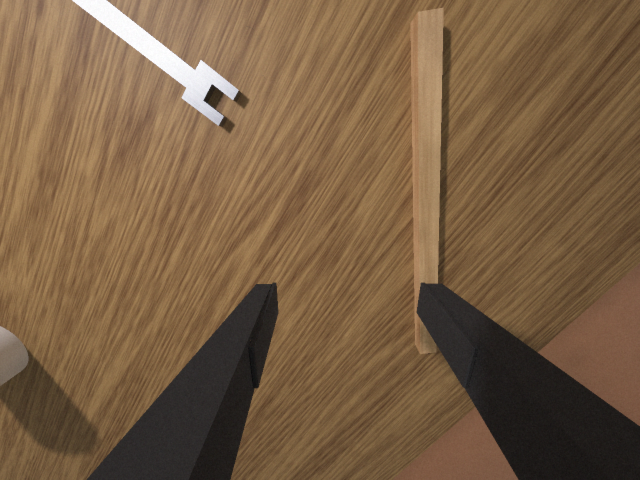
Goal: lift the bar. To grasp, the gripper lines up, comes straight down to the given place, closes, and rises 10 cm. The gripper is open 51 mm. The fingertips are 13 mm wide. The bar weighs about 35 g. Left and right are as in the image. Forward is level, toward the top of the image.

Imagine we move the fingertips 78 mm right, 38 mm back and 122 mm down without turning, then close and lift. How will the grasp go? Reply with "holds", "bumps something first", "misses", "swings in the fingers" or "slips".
holds
